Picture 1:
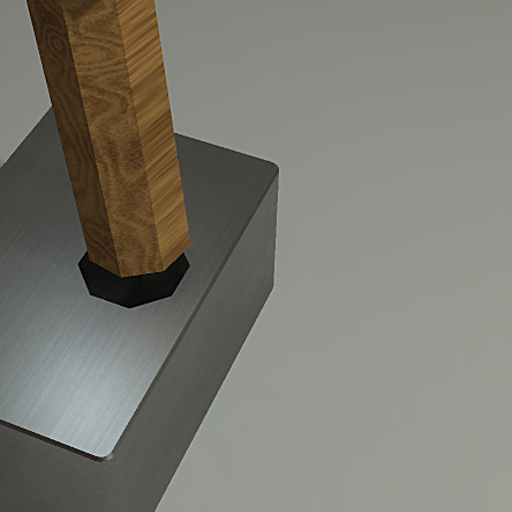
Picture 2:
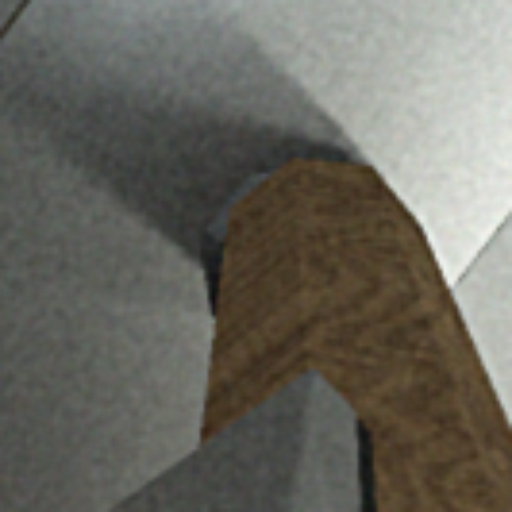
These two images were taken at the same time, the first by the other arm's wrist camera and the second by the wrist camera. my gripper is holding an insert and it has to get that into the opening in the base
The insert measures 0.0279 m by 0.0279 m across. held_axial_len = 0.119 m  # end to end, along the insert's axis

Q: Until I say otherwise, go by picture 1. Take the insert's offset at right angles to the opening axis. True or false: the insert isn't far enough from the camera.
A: False

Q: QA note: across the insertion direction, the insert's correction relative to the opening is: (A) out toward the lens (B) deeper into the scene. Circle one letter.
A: A

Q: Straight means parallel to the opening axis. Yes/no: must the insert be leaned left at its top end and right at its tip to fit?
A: no

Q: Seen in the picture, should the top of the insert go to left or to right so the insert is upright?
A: right

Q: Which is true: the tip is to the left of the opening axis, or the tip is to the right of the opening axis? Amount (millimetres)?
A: Right, 2.1 mm

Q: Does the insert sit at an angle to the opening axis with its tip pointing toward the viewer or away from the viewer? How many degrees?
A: Toward, 3 deg

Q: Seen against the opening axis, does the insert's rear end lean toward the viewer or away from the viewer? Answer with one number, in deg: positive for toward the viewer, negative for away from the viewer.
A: -3
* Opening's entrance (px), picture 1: (133, 264)
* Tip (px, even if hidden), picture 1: (139, 240)
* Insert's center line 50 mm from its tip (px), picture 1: (111, 98)
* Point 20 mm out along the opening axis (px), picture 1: (129, 215)
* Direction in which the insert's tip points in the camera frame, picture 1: [0.06, 0.70, 0.72]
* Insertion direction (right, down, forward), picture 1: [-0.02, 0.67, 0.74]
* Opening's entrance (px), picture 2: (301, 260)
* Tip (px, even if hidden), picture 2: (321, 252)
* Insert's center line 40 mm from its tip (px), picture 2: (336, 354)
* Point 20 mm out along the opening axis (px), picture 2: (315, 311)
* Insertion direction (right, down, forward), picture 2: [-0.19, -0.20, 0.96]
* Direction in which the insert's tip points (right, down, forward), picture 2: [-0.12, -0.15, 0.98]
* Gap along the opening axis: 5.8 mm
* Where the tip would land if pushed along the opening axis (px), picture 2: (317, 239)
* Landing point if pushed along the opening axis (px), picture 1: (140, 254)
